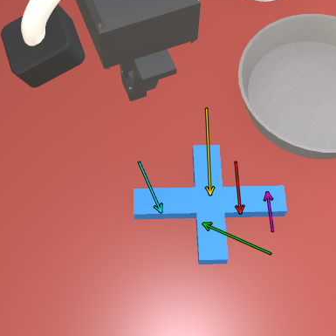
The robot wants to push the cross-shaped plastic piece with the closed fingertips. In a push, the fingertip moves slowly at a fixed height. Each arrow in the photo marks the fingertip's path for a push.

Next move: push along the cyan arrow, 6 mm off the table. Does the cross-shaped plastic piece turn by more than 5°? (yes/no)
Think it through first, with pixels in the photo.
The push goes from (139, 162) to (160, 211).
In the photo, it goes mostly down.
The center of mass is at (209, 202).
The push's line passes left of the center of mass.
Pushing down, left of the center of mass, turns it counterclockwise.
Answer: yes
